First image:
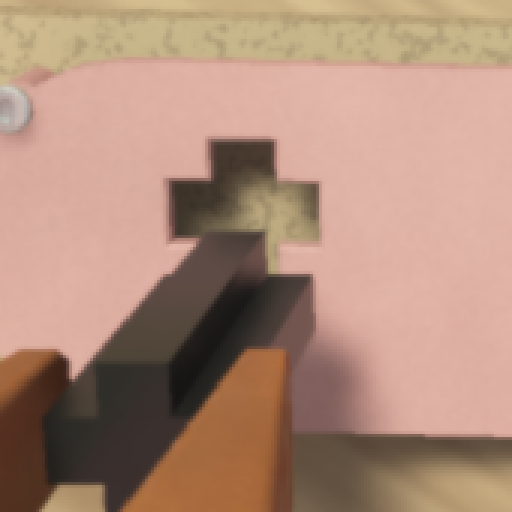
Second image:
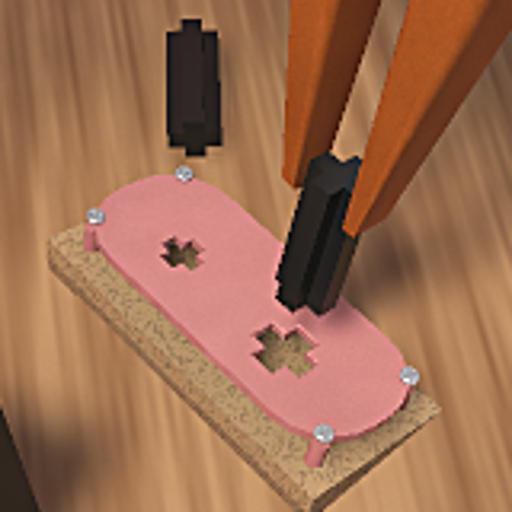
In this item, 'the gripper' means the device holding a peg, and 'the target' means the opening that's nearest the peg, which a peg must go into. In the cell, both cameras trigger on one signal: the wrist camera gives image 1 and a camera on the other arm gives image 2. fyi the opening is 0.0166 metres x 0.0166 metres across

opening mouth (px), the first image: (243, 214)
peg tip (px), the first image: (240, 302)
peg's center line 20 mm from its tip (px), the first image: (192, 370)
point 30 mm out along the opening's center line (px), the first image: (174, 297)
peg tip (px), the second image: (305, 292)
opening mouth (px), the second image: (285, 348)
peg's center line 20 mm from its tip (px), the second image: (323, 235)
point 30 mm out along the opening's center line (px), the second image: (311, 267)
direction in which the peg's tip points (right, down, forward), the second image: [-0.19, 0.62, 0.76]
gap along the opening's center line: 15.3 mm
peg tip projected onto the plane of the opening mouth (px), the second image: (292, 333)
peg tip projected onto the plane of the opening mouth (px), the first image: (270, 259)

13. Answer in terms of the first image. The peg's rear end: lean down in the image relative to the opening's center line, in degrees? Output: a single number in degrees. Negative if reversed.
0.5

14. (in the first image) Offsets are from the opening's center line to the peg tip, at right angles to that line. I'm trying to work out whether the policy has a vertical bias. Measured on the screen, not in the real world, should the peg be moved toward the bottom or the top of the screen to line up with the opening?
Top

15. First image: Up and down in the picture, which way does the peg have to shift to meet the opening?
Up
